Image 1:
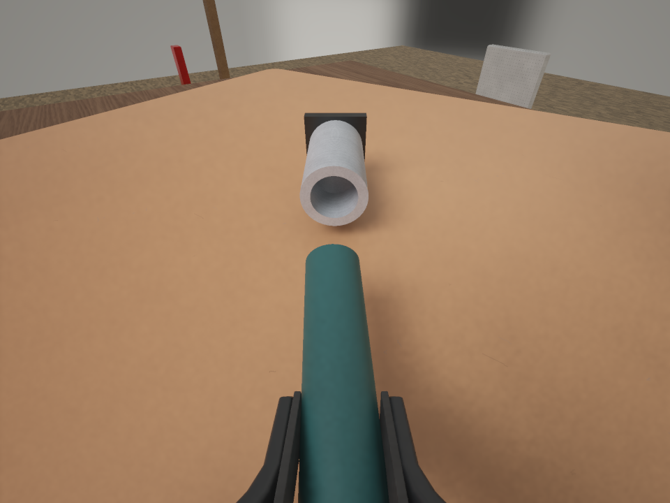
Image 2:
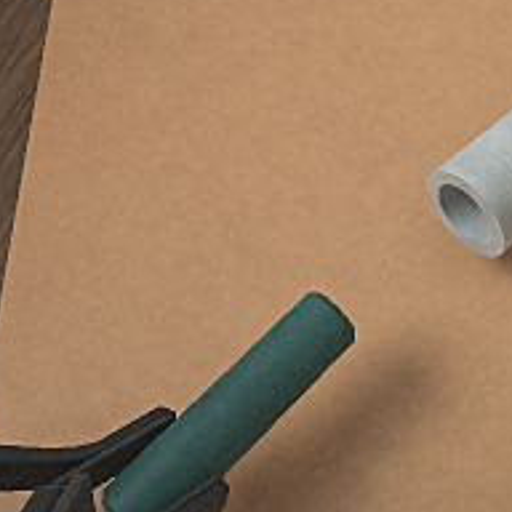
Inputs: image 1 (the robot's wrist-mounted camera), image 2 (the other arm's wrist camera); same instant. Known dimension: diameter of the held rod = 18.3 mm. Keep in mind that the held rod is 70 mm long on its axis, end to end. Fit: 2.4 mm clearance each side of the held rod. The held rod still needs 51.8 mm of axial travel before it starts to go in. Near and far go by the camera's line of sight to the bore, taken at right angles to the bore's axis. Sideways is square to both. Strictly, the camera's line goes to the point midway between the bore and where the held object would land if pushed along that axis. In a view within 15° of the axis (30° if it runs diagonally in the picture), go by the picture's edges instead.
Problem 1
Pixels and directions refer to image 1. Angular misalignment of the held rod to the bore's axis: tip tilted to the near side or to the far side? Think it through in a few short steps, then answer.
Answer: Tip at (332, 259)
50 mm back along its center line: (339, 414)
If it were straight, that would be at (327, 407)
The difference has a component of 8.2 px to the far side
At about 1.92 px/mm, that's 8.2 / 1.92 = 4.3 mm
Its rear end leans asin(4.3 / 50) = 5° that way, so its tip points to the near side
=> near side

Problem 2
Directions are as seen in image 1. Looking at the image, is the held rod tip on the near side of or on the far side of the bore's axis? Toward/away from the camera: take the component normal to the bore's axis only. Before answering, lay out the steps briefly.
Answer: Image 1: tip at (332, 259), bore at (334, 198)
Image 2: tip at (336, 312), bore at (464, 214)
Let g be the gap along the axis, d the offset away from image 1's camera, and s the offset to the right in image 1
s ≈ 0.0 mm
In image 1 it looks 20.8 mm out along the axis: 0.52 g + 0.86 d = 20.8
In image 2 it looks 43.8 mm out along the axis: 0.9 g + 0.41 d - 0.15 s = 43.8
Solving: g = 52.0 mm, d = -7.2 mm
=> near side

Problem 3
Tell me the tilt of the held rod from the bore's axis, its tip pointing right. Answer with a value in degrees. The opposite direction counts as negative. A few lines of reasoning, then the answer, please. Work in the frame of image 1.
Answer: Tip at (332, 259)
50 mm back along its center line: (339, 414)
If it were straight, that would be at (327, 407)
The difference has a component of 12.4 px right
At about 4.34 px/mm, that's 12.4 / 4.34 = 2.9 mm
Its rear end leans asin(2.9 / 50) = 3° that way, so its tip points left
=> -3
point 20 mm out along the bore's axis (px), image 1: (333, 222)
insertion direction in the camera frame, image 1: [0.00, -0.65, 0.76]
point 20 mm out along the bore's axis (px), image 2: (418, 254)
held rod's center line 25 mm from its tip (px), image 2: (266, 381)
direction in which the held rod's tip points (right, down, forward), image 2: [0.67, -0.63, 0.39]
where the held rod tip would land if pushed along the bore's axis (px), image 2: (466, 202)
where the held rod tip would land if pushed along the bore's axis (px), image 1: (334, 185)

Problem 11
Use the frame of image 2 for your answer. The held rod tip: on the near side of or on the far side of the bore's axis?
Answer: near side

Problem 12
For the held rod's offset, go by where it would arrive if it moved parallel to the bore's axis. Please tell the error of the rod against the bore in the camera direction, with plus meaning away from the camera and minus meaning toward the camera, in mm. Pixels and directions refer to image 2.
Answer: -6.5 mm
